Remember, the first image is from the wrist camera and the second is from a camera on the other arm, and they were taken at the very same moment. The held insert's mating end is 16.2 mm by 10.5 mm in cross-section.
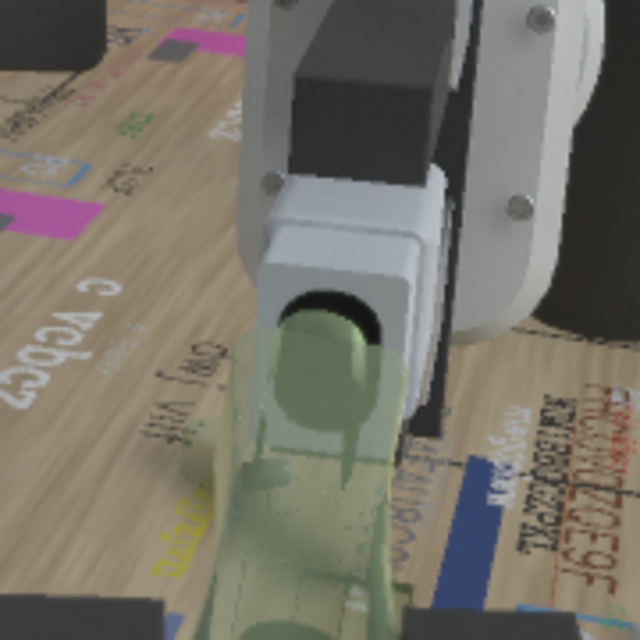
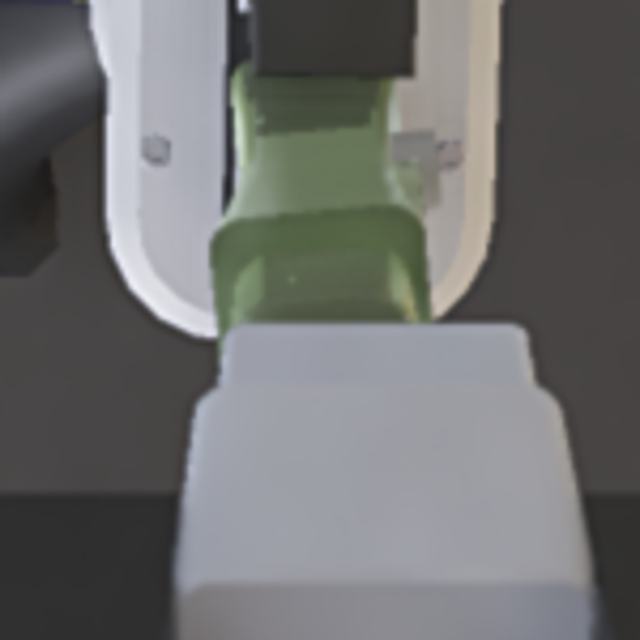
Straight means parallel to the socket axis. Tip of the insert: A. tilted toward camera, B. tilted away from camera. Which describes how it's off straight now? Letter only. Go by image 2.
A
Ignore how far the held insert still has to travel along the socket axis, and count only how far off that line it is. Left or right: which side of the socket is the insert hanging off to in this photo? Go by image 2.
left
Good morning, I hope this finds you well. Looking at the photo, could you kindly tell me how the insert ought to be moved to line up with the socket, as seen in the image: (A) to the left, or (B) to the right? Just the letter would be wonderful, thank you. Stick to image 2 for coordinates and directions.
B
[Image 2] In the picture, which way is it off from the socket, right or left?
left
